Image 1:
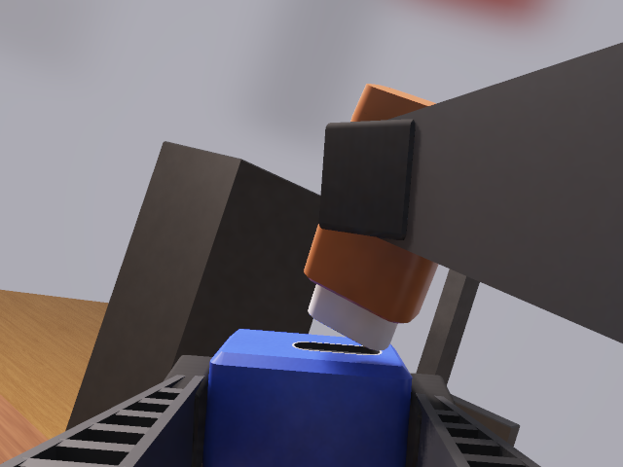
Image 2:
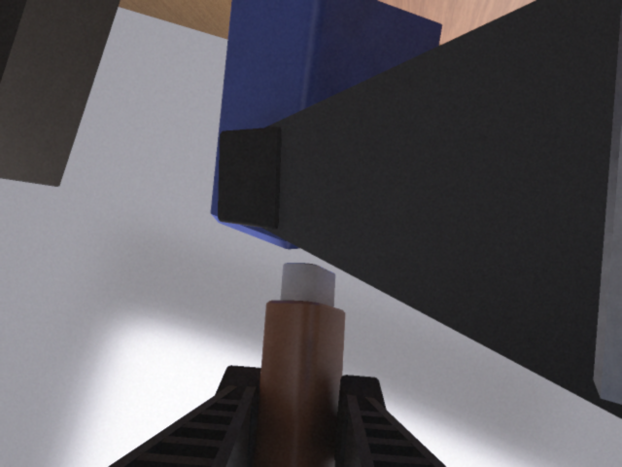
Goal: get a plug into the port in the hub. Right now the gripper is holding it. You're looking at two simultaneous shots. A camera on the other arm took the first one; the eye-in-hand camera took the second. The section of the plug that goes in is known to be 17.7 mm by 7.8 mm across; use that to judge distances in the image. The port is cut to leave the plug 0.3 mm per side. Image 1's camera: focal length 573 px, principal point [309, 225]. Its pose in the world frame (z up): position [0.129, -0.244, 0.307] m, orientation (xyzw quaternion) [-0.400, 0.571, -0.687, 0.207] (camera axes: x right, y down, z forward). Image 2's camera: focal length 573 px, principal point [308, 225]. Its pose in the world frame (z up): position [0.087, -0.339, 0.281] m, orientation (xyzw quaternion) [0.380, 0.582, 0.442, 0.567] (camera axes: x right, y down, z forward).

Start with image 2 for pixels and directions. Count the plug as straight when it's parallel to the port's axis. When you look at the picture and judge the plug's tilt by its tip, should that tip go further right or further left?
The tip should go further right.
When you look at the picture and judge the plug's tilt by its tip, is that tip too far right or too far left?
The tip is too far left.
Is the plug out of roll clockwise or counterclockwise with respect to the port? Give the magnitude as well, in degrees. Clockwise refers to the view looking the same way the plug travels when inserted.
25° clockwise
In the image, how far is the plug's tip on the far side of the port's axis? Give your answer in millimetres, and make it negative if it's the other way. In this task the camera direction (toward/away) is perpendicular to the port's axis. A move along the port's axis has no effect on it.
-7
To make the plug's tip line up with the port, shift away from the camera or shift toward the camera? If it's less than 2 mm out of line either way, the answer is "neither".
away
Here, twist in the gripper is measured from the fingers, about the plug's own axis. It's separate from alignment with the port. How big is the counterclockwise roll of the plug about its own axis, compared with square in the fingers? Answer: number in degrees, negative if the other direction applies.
21
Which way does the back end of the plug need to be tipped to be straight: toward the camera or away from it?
The back end needs to be tipped away from the camera.
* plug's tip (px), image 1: [347, 327]
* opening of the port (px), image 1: [336, 348]
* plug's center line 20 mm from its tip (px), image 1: [380, 237]
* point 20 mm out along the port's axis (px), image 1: [343, 254]
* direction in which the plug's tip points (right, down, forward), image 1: [-0.28, 0.90, 0.33]
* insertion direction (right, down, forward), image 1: [-0.07, 1.00, 0.00]
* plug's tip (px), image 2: [310, 269]
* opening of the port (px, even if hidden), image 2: [295, 233]
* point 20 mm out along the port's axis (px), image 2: [285, 317]
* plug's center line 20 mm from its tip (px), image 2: [304, 364]
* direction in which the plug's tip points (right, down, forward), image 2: [0.06, -0.97, 0.22]
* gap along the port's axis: 6 mm
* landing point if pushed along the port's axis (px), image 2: [313, 242]
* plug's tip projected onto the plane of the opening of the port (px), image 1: [345, 357]
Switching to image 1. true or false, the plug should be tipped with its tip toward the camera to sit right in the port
true
